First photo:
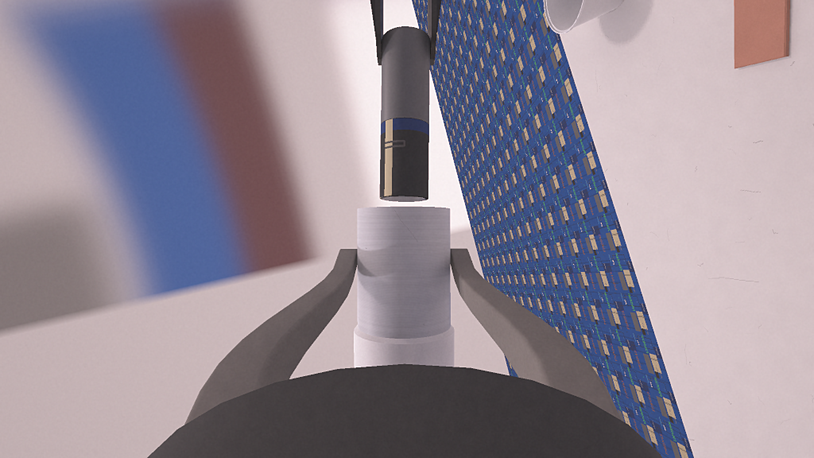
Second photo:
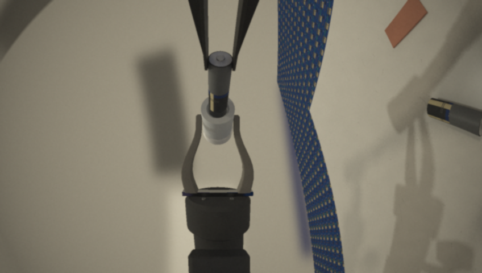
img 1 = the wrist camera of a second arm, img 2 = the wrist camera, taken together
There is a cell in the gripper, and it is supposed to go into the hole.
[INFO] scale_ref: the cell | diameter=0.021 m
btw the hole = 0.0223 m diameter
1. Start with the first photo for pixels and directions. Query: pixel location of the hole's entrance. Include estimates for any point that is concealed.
[403, 209]

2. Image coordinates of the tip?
[404, 199]

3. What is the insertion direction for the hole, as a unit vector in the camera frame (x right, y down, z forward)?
[0.00, 1.00, 0.00]

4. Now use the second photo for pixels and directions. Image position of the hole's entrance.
[217, 108]

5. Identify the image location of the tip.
[218, 105]

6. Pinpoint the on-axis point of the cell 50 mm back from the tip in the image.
[219, 74]

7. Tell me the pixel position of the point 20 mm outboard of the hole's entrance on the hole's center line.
[217, 98]

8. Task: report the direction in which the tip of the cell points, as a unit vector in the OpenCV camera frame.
[-0.12, 0.43, 0.90]

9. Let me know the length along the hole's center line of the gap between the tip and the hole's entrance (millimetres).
4.3 mm

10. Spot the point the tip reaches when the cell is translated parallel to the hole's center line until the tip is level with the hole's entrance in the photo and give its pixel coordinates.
[218, 106]

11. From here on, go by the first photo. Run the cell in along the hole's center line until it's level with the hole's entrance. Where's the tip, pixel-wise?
[404, 209]

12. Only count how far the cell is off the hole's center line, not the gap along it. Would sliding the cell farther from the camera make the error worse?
Yes

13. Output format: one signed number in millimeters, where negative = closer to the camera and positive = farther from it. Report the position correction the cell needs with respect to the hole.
-2.1
